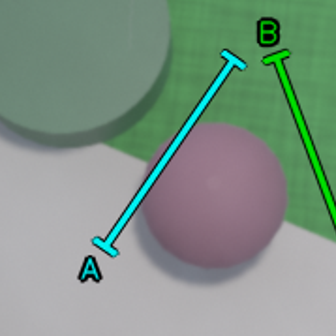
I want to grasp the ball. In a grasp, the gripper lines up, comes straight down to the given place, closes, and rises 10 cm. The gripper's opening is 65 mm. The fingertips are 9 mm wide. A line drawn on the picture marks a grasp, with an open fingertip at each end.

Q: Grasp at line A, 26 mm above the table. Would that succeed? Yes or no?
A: No
